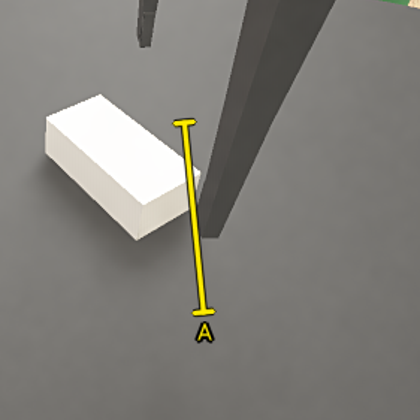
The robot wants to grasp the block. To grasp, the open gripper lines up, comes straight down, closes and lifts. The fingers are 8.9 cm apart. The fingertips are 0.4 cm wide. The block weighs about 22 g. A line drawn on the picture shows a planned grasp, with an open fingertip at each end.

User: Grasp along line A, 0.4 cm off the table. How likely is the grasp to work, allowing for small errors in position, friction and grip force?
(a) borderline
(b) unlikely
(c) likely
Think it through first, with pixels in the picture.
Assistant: Open fingertips: (203, 312) and (184, 122)
Way in: clear.
The fingers overlap it by 1.4 cm from their tips.
They only catch its edge, so the first finger pushes it aside.
Answer: b
